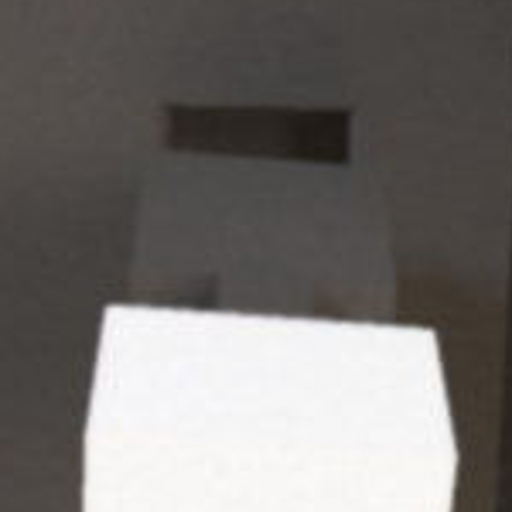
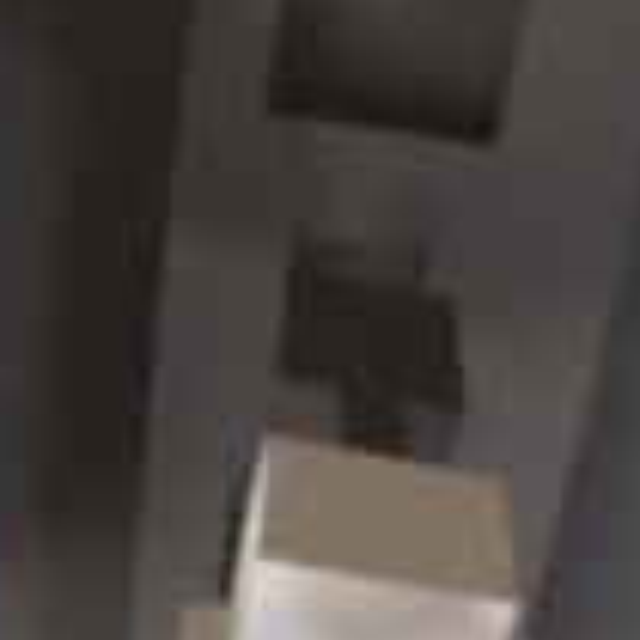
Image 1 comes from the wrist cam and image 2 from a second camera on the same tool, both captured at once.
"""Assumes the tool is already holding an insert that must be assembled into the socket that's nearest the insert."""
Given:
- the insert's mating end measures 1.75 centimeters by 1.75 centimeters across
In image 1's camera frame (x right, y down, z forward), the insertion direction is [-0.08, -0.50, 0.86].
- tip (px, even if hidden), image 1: (256, 235)
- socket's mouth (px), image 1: (259, 201)
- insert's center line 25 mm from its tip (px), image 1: (255, 330)
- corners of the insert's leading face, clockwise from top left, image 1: (195, 169), (324, 180), (314, 299), (189, 289)
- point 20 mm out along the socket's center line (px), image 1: (260, 270)
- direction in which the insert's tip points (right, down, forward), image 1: [-0.08, -0.50, 0.86]
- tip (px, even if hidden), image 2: (353, 324)
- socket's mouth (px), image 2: (350, 301)
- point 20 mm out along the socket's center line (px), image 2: (348, 365)
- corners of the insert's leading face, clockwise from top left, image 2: (317, 273), (409, 292), (387, 373), (297, 355)
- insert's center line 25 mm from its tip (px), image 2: (351, 412)
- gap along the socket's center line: 8.7 mm
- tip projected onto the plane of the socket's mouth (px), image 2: (353, 298)
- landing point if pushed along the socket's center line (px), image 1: (255, 206)
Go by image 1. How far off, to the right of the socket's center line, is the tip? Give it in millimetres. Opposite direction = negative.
-0.4
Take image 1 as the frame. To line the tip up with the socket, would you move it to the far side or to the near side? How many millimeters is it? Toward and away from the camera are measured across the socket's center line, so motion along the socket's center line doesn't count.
0.6 mm to the near side
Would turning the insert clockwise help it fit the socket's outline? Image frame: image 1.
No.
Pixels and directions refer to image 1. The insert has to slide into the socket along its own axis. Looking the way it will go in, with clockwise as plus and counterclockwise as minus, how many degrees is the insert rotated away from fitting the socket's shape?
+4°
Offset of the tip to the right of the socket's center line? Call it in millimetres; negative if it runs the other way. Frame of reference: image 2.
0.5
